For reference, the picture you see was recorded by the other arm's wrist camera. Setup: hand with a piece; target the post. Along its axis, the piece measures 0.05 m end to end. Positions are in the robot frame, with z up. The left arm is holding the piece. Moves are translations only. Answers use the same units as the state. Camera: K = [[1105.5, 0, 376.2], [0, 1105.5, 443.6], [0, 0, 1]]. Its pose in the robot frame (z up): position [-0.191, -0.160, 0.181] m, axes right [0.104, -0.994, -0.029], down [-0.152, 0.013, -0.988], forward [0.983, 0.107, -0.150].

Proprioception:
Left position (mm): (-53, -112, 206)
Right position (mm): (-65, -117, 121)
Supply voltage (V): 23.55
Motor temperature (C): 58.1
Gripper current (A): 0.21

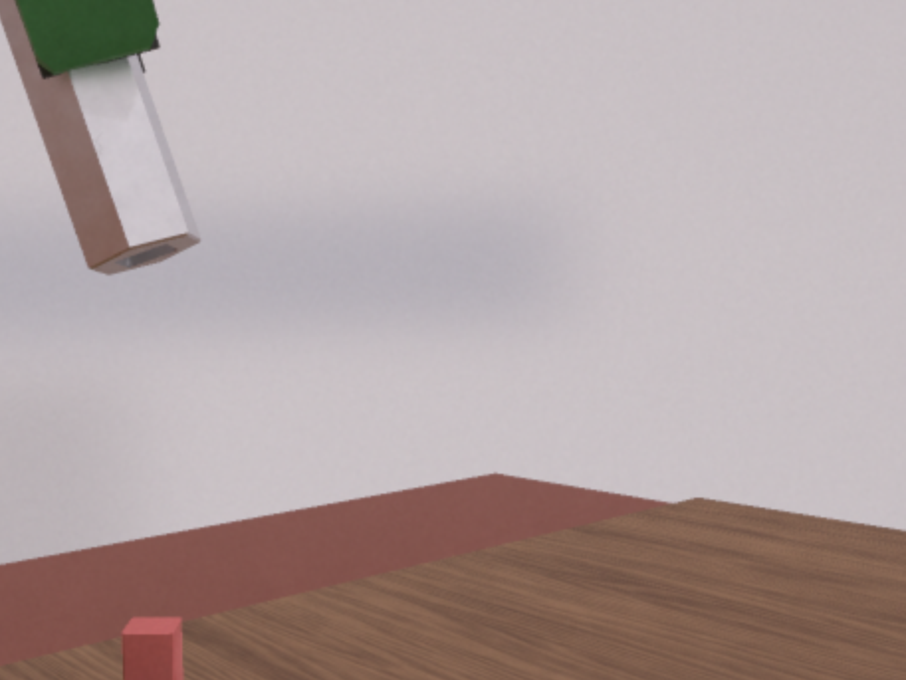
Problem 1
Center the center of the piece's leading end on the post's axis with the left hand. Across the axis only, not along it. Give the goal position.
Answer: (-57, -113, 206)
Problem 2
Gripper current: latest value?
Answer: 0.21 A
